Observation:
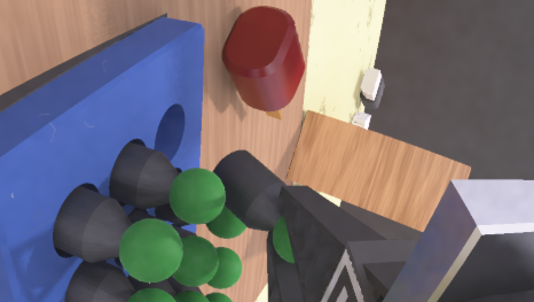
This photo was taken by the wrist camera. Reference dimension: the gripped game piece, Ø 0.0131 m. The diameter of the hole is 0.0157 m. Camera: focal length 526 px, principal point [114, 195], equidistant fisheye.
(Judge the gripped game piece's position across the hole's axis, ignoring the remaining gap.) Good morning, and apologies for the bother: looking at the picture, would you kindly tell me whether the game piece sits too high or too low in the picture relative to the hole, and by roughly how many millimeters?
Too low, by 4.3 mm
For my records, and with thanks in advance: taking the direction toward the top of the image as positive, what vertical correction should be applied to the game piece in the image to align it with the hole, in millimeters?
+4.3 mm
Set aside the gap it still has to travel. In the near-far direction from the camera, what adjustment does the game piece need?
Move it nearer the camera.
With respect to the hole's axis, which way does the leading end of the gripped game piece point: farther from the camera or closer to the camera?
farther
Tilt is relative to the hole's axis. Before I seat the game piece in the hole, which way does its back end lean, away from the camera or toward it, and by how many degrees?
Toward the camera, by 18 degrees.
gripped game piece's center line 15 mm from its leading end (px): [271, 210]
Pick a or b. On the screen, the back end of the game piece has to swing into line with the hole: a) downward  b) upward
b
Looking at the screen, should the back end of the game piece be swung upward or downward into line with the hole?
upward
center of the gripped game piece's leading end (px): [229, 171]
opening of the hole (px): [170, 134]
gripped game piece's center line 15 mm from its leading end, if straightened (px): [288, 190]
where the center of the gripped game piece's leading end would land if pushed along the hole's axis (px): [169, 152]
